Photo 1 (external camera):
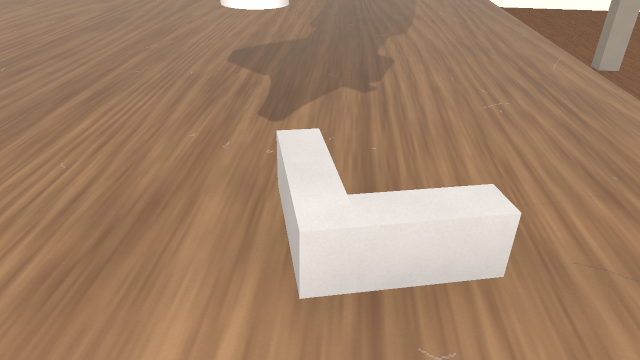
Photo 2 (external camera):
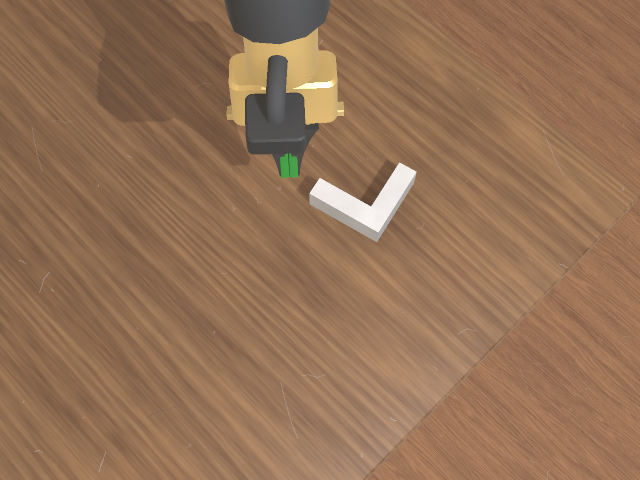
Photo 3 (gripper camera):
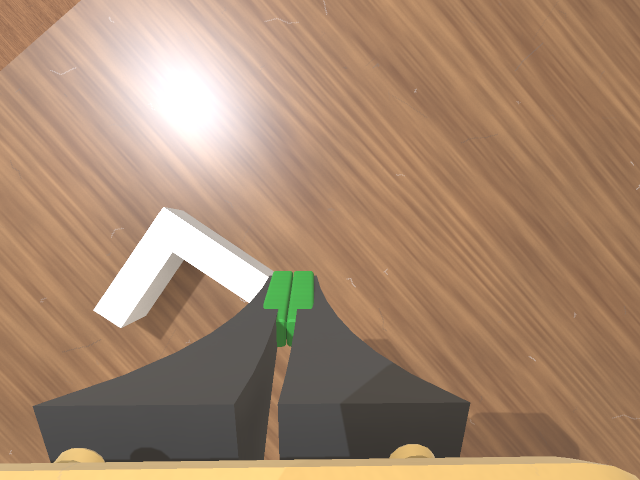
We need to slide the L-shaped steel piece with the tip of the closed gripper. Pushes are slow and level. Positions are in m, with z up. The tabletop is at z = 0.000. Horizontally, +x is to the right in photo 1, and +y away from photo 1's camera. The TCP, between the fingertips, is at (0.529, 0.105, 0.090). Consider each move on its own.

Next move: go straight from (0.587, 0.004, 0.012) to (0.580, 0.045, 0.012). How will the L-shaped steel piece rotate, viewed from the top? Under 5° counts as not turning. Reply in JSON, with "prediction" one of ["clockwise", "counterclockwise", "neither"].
{"prediction": "neither"}

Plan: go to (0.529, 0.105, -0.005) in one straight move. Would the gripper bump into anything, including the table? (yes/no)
yes

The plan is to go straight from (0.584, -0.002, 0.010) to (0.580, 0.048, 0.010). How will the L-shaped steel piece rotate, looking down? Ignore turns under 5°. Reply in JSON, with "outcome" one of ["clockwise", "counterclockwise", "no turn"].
{"outcome": "no turn"}
